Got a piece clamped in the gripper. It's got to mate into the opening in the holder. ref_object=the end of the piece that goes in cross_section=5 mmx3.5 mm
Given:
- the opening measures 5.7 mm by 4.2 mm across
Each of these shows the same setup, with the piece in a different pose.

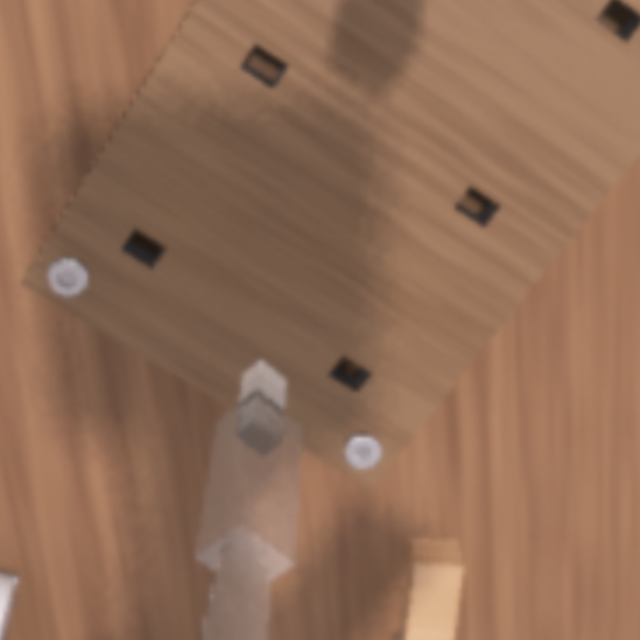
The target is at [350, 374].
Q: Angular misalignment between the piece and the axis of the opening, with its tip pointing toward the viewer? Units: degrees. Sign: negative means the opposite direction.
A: 11
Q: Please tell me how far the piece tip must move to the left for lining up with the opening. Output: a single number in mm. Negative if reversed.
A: -12.6
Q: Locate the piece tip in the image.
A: [265, 374]
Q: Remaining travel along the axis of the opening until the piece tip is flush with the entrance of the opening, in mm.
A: 18.0 mm

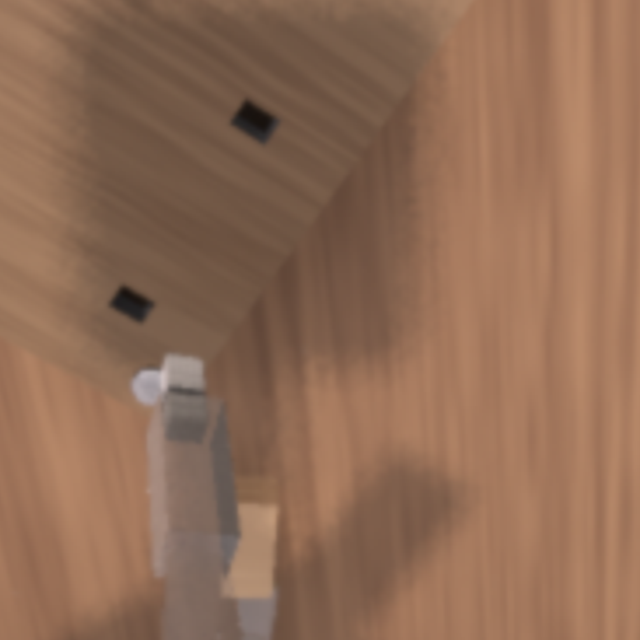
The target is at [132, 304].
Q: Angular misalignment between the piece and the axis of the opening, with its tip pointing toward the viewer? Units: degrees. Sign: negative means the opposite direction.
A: 8
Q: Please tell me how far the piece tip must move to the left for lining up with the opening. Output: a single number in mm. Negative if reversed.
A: 8.4
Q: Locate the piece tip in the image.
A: [180, 364]
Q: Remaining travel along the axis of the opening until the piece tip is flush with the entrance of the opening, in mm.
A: 10.8 mm

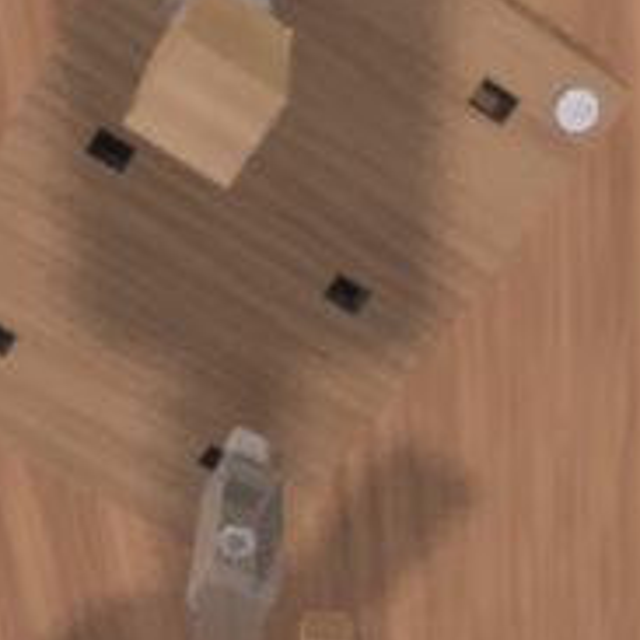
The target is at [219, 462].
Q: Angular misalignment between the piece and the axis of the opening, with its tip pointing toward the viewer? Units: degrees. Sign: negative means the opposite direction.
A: -1
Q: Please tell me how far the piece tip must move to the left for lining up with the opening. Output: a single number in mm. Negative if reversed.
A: 3.7
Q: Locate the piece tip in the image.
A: [247, 440]
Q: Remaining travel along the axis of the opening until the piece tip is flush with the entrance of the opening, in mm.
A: 1.9 mm
